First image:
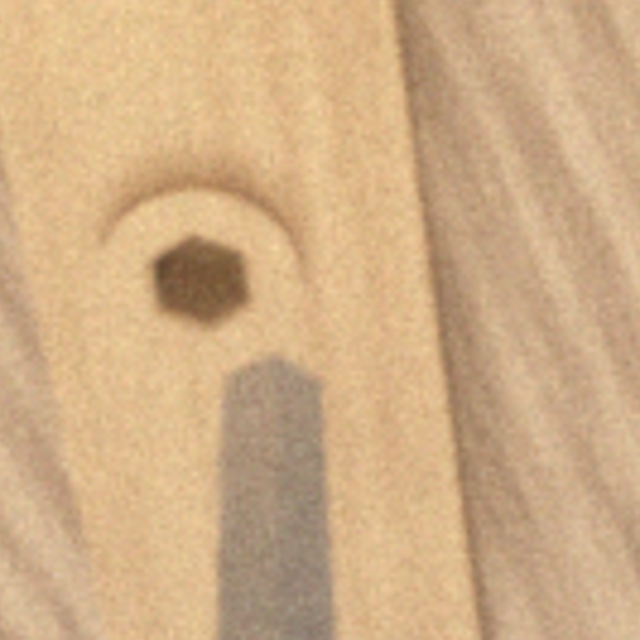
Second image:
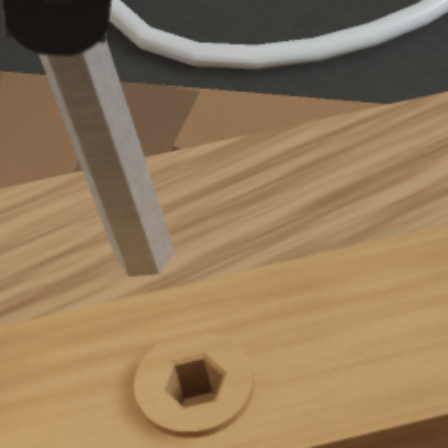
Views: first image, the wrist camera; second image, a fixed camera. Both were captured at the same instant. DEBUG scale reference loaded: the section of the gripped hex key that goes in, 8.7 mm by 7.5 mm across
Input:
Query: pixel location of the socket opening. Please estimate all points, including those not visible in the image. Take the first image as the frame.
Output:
[199, 282]

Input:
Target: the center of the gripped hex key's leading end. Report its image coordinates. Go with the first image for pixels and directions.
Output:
[270, 397]

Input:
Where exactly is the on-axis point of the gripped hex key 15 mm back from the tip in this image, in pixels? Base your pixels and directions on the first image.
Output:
[272, 509]

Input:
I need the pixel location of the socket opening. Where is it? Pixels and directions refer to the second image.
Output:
[193, 380]

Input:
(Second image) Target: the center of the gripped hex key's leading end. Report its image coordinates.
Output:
[146, 258]

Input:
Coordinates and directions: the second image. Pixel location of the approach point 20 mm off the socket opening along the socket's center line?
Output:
[171, 304]

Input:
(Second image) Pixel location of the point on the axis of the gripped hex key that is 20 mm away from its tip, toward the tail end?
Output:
[111, 159]

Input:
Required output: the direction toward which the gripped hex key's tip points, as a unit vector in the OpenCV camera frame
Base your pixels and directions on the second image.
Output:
[0.07, 0.55, 0.83]

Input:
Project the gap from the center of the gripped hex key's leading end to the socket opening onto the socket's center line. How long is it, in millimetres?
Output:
21.8 mm

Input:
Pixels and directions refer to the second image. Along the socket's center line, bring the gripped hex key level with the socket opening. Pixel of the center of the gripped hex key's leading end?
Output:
[171, 343]

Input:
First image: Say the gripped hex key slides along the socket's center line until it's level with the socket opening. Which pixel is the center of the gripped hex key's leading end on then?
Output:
[284, 254]

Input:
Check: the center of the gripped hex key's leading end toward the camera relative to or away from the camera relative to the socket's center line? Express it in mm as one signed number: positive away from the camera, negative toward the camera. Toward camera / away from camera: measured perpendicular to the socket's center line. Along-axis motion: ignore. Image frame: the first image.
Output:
-3.9

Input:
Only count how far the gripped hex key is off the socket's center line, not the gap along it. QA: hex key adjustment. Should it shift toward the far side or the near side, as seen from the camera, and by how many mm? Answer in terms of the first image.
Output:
Far side, 3.9 mm

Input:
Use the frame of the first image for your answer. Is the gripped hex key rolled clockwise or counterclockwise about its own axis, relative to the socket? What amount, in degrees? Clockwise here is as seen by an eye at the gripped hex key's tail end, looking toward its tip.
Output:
12 deg clockwise

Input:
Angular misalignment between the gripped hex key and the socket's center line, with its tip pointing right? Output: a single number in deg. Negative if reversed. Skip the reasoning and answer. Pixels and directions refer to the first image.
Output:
-3

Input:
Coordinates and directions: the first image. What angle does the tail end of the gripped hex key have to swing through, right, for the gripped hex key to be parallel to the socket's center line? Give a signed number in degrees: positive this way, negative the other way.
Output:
-3

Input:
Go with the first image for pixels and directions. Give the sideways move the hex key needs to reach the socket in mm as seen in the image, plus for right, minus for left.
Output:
-7.0 mm

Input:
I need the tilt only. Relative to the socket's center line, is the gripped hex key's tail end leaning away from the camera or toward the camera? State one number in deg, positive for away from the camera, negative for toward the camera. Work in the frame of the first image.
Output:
-3

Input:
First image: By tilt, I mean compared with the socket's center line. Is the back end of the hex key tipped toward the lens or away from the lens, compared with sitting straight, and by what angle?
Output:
Toward the lens, 3°

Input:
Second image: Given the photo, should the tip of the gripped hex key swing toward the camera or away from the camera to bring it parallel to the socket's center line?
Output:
Away
